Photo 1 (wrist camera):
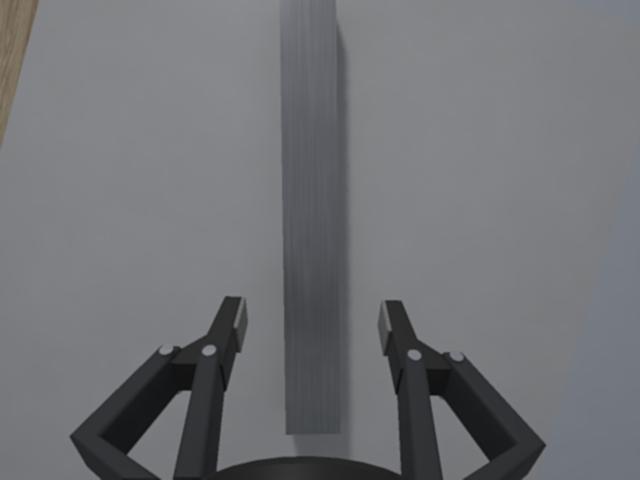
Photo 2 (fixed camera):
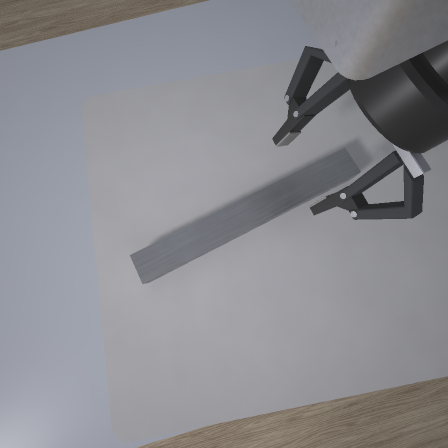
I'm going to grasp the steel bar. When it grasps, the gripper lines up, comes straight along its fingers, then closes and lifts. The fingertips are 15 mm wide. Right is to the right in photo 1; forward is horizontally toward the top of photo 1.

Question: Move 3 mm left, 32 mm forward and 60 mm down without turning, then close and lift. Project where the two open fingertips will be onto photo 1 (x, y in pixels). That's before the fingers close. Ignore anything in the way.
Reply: (261, 236) and (357, 238)

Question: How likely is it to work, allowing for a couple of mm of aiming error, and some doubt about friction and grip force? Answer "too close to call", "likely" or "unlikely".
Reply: too close to call

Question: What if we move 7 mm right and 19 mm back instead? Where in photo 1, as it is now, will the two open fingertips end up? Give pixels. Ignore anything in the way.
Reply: (262, 351) and (393, 354)

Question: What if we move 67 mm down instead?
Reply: (267, 286) and (360, 288)
